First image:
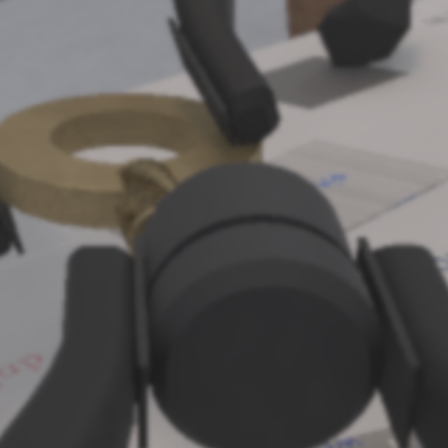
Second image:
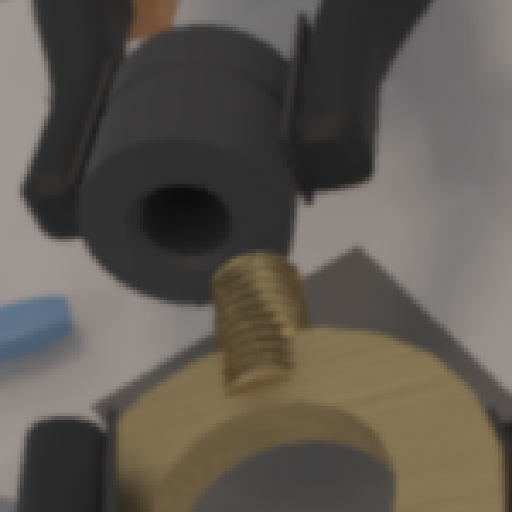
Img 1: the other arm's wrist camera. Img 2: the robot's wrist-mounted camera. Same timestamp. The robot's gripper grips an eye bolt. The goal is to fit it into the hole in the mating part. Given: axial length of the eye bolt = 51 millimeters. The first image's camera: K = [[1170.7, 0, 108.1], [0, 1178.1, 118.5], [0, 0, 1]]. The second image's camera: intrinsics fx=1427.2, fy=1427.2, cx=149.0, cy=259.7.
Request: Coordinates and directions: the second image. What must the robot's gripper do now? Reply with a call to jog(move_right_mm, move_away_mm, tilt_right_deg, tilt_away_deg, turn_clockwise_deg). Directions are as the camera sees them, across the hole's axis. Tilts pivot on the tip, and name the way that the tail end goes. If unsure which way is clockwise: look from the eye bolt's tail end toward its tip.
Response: jog(-8.9, 1.3, -10, 1, 0)
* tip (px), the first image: [166, 241]
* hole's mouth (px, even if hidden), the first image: [242, 254]
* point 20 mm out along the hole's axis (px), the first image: [226, 179]
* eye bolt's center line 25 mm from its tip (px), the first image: [131, 167]
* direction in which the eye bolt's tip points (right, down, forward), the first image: [0.16, 0.33, -0.93]
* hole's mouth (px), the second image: [184, 227]
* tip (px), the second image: [257, 285]
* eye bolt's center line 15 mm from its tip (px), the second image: [267, 391]
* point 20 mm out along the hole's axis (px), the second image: [155, 357]
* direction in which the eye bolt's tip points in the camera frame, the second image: [-0.01, -0.68, 0.74]
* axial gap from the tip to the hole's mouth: 8.4 mm
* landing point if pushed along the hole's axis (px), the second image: [265, 233]
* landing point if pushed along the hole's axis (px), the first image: [169, 275]
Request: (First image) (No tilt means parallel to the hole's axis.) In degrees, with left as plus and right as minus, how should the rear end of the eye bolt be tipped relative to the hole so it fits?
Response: -9.5°
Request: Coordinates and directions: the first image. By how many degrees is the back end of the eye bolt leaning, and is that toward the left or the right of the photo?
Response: 9.5°, toward the left.
